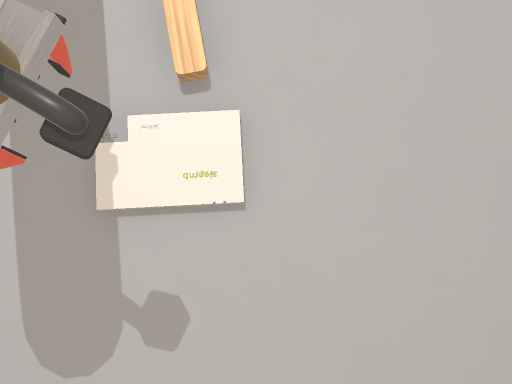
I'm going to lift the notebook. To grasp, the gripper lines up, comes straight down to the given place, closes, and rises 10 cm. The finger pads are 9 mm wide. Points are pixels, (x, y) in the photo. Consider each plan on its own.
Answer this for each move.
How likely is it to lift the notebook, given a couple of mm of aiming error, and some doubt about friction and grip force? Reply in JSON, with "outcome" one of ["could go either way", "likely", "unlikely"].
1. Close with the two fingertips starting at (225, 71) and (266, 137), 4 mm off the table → {"outcome": "unlikely"}
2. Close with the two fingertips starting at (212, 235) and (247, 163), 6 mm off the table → {"outcome": "unlikely"}
